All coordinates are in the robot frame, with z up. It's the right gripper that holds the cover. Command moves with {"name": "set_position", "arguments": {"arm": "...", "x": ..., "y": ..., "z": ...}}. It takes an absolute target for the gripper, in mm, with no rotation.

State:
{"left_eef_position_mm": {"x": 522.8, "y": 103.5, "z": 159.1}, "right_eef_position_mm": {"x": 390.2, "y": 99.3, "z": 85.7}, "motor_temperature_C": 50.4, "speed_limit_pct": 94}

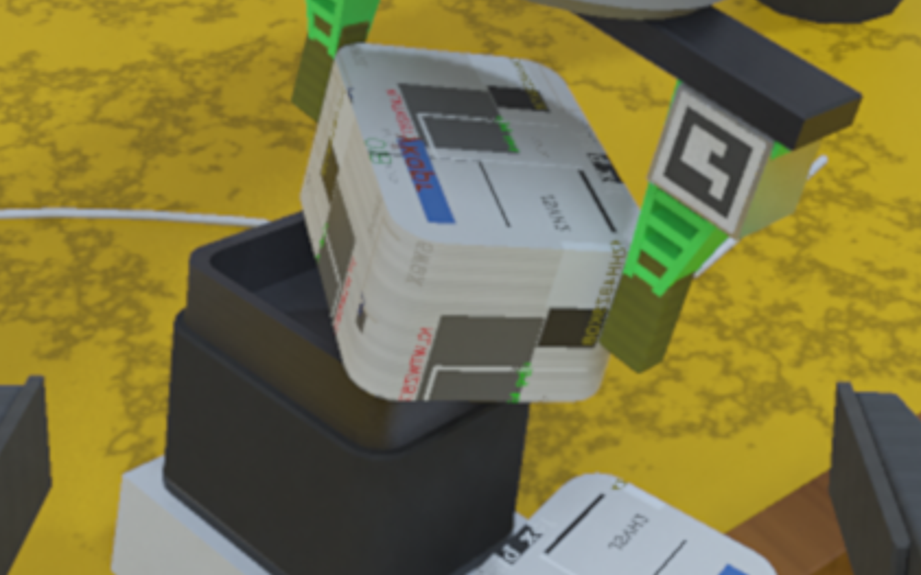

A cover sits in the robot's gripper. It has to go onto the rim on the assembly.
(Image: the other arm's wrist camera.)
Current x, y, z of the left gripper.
{"x": 522.8, "y": 103.5, "z": 159.1}
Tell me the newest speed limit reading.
94%
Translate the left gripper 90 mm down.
{"name": "set_position", "arguments": {"arm": "left", "x": 522.8, "y": 103.5, "z": 69.1}}
